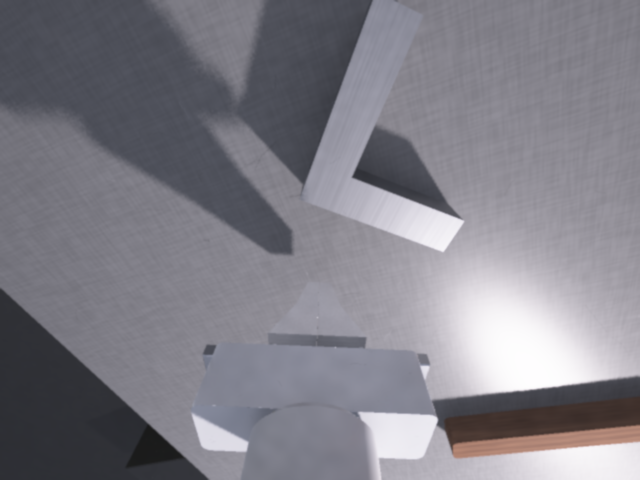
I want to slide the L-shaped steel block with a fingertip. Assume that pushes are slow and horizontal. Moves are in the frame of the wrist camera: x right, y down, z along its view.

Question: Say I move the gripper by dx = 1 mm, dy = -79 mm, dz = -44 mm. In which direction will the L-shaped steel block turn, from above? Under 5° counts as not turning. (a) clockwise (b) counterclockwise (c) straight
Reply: a

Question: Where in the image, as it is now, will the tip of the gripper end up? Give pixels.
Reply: (320, 113)

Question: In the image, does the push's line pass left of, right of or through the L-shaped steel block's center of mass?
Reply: Left of it
